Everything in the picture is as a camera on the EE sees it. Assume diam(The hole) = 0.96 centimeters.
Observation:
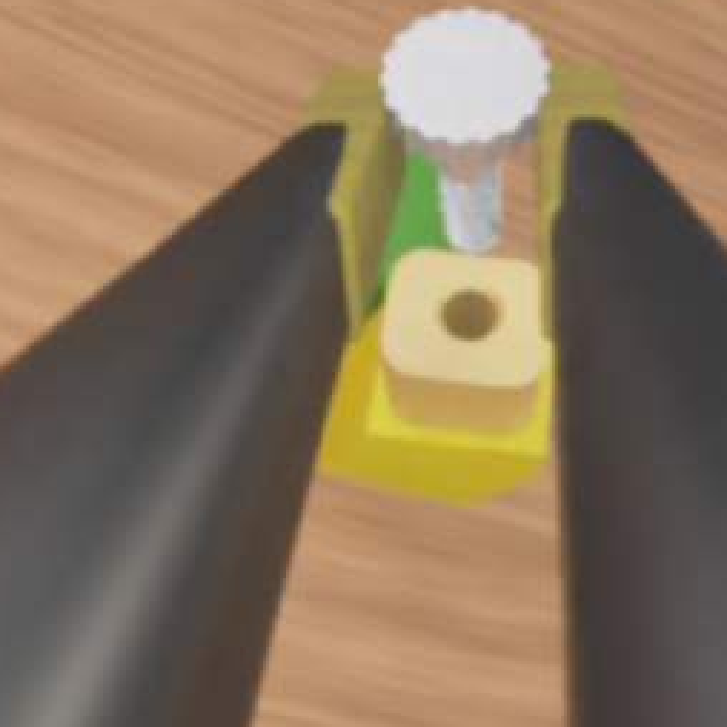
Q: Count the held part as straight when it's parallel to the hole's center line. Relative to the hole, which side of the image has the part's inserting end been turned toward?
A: Right
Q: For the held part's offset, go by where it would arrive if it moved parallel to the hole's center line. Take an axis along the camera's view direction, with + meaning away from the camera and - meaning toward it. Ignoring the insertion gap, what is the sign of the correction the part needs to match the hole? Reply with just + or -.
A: -
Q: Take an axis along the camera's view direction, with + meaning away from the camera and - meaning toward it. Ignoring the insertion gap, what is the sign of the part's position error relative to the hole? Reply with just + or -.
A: +
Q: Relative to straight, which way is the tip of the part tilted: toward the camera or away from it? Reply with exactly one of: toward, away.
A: away
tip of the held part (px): (472, 230)
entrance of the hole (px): (469, 311)
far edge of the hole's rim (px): (470, 286)
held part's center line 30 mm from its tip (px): (466, 112)
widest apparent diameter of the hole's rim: 58 px
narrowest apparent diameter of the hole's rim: 51 px
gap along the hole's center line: 24.8 mm
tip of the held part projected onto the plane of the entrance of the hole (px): (469, 305)
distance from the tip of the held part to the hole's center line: 1.1 mm
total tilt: 4 deg
